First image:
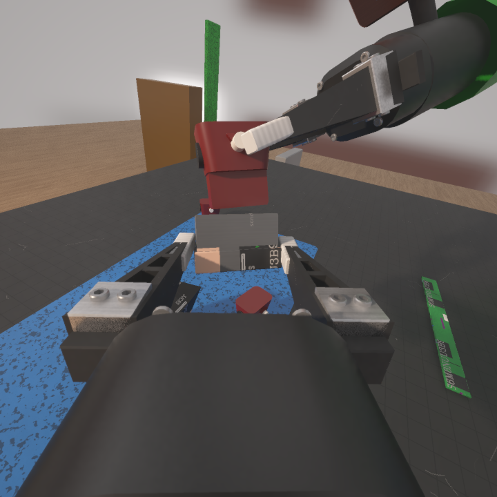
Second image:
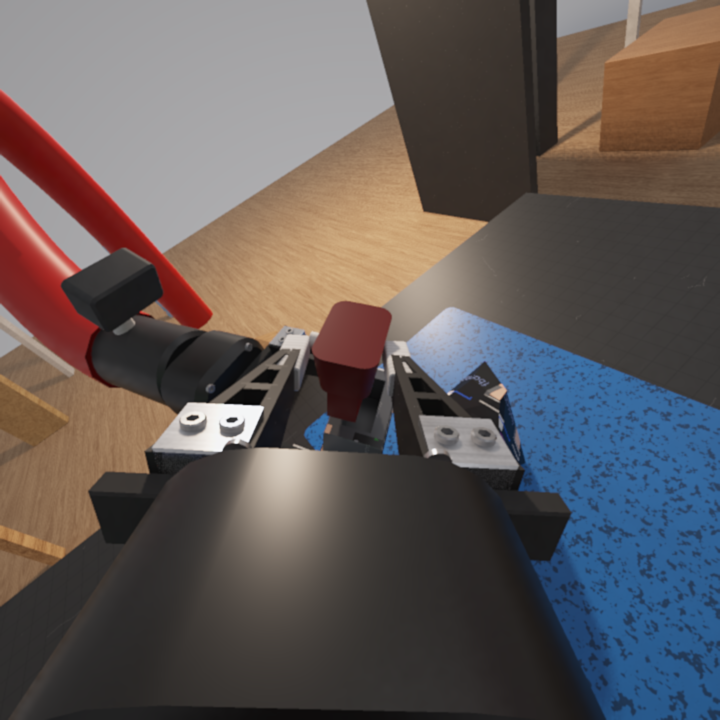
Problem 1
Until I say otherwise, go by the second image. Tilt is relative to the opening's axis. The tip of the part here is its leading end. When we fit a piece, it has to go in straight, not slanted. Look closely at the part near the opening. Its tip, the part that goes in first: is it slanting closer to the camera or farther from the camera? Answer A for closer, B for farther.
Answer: A
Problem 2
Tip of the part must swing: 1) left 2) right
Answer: 1
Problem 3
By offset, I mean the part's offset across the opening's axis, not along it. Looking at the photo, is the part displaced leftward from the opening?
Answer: Yes
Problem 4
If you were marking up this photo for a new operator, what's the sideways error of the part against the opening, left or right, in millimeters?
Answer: Left, 7.5 mm
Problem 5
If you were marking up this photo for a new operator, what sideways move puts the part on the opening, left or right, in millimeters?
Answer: Right, 7.5 mm
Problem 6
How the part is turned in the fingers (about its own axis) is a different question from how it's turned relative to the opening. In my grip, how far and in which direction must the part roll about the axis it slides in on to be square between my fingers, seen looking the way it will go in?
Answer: 13° counterclockwise
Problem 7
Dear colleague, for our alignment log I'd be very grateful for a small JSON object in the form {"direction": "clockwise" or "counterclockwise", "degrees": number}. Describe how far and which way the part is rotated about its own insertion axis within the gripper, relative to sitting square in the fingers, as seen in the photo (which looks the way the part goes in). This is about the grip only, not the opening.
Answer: {"direction": "clockwise", "degrees": 13}
